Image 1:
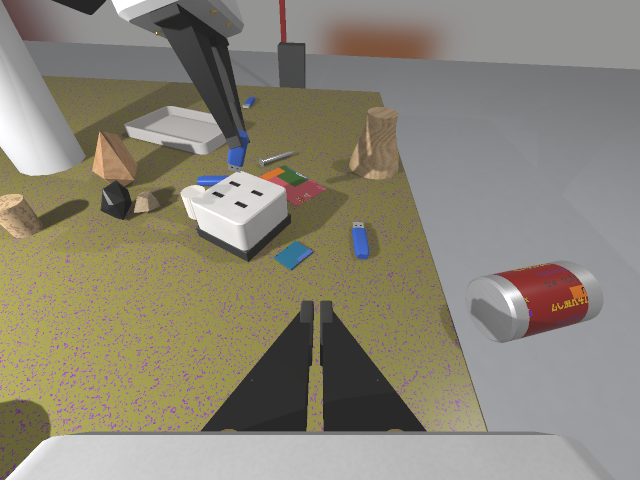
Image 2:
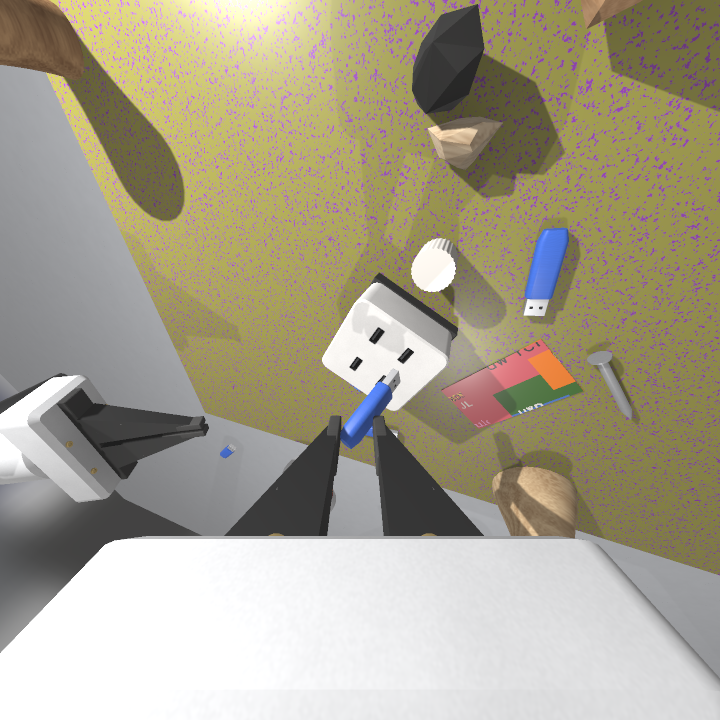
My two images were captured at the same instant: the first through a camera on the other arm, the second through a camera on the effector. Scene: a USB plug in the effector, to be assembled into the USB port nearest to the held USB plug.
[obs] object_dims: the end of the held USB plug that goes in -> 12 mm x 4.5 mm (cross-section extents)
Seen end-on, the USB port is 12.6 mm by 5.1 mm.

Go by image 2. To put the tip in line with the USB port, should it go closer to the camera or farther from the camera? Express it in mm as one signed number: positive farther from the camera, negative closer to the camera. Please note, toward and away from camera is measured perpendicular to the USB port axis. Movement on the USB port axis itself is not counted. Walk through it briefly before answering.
Image 2: tip at (396, 375), USB port at (405, 356)
Image 1: tip at (234, 169), USB port at (234, 183)
Let g be the gap along the axis, d the offset away from image 2's camera, and s the offset to the right in image 2
s ≈ -1.0 mm
In image 2 it looks 12.8 mm out along the axis: 0.57 g + 0.82 d = 12.8
In image 1 it looks 13.7 mm out along the axis: 0.85 g - 0.27 d + 0.45 s = 13.7
Solving: g = 17.7 mm, d = 3.3 mm
=> -3.3
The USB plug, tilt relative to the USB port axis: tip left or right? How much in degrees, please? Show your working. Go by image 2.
Tip at (396, 375)
50 mm back along its center line: (346, 441)
If it were straight, that would be at (373, 438)
The difference has a component of 26.0 px left
At about 2.0 px/mm, that's 26.0 / 2.0 = 13.0 mm
Its tail end leans asin(13.0 / 50) = 15° that way, so its tip points right
=> 15 deg right
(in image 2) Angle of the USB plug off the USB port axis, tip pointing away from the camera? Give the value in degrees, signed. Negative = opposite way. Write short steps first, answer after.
If it were straight, the USB plug would be seen about 39° from end-on
It's seen about 64° from end-on
Its tail end leans 64 - 39 = 25° farther from the camera, so its tip points closer to the camera
=> -25
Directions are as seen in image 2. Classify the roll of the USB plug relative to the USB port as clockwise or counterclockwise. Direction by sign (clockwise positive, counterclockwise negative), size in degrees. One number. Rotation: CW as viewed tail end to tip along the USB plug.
-32
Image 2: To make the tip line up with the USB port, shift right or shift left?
Right
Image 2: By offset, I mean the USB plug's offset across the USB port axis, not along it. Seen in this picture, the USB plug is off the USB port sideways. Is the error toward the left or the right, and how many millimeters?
Toward the left, 1.0 mm
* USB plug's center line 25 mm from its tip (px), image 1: (237, 153)
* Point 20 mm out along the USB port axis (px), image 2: (399, 373)
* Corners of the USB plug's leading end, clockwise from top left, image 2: (392, 367), (399, 370), (400, 382), (394, 379)
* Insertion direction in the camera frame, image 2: [0.33, -0.54, 0.77]
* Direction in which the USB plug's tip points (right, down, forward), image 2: [0.60, -0.69, 0.40]
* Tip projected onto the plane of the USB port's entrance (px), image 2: (402, 359)
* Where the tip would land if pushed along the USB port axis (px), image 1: (237, 184)
